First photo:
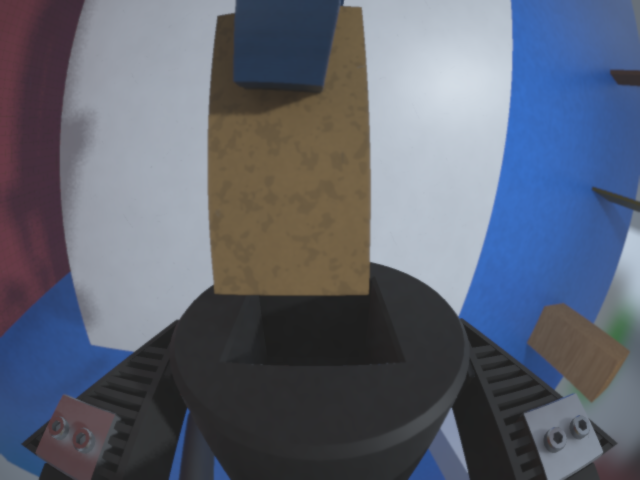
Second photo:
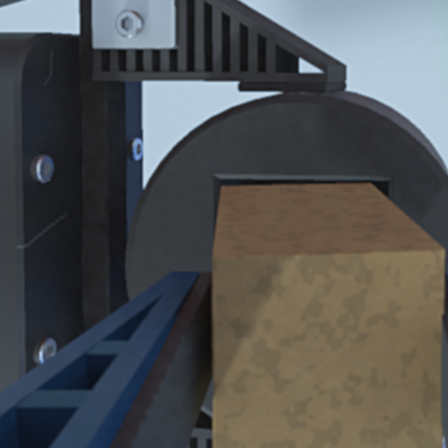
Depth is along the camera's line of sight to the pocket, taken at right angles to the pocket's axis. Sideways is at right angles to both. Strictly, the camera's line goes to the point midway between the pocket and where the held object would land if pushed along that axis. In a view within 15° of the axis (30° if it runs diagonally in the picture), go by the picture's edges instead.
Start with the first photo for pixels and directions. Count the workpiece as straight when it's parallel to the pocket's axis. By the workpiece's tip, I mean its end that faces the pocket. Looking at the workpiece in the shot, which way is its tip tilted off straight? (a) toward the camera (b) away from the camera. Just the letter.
a
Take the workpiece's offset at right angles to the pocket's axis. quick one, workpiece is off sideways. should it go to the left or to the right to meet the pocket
to the right
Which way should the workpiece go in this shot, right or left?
It should go right.
